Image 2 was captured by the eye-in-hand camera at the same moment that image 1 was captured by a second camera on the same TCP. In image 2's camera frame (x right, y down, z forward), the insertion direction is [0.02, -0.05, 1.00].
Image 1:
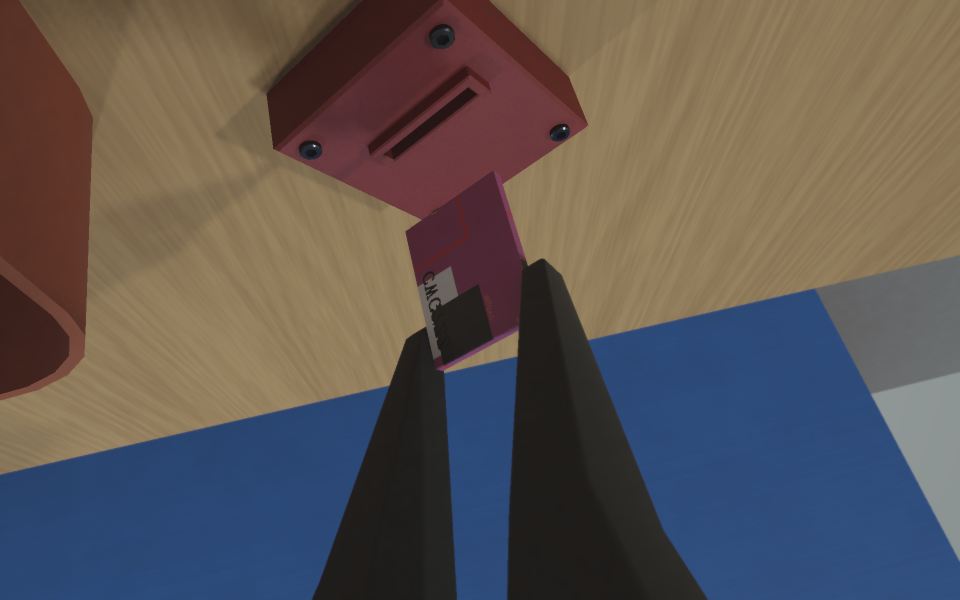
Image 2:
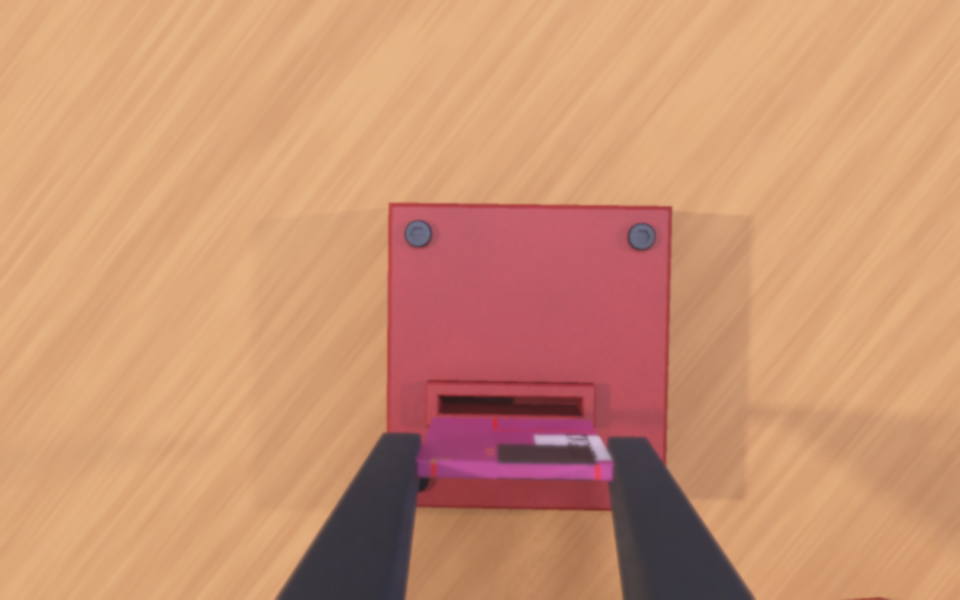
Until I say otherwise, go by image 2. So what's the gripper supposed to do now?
It's lined up and straight, so guide it straight in.
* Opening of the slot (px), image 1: x=429, y=126
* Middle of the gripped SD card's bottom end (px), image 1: x=450, y=203
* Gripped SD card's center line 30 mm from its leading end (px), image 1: x=485, y=335
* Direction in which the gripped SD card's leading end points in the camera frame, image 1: [-0.23, -0.87, 0.44]
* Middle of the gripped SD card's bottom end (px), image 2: x=511, y=425
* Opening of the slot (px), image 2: x=510, y=406
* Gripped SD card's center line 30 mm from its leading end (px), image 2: x=514, y=467
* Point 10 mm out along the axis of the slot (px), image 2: x=510, y=415
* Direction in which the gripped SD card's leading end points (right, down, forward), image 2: [0.02, -0.05, 1.00]
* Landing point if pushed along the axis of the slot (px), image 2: x=510, y=404
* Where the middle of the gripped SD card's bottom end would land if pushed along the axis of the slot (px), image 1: x=430, y=127

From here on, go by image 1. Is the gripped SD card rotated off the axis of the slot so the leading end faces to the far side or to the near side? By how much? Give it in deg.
0°

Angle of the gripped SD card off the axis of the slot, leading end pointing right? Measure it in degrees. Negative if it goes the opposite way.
0
